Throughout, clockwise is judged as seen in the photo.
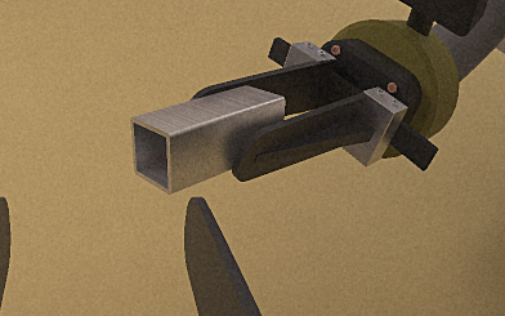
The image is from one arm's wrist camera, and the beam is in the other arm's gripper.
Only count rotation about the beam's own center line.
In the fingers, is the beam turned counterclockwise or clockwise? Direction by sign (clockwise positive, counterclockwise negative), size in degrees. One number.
-19
